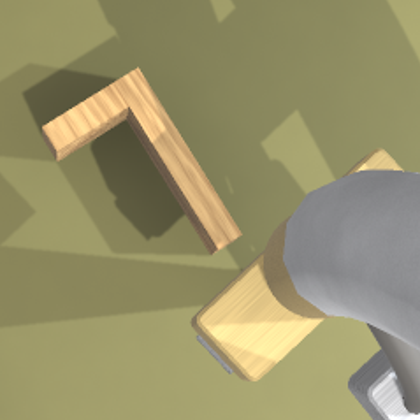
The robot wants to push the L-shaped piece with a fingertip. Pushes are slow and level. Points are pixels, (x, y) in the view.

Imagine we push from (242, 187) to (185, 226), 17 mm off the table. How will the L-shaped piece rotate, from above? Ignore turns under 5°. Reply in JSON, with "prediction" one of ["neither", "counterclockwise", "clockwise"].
{"prediction": "clockwise"}
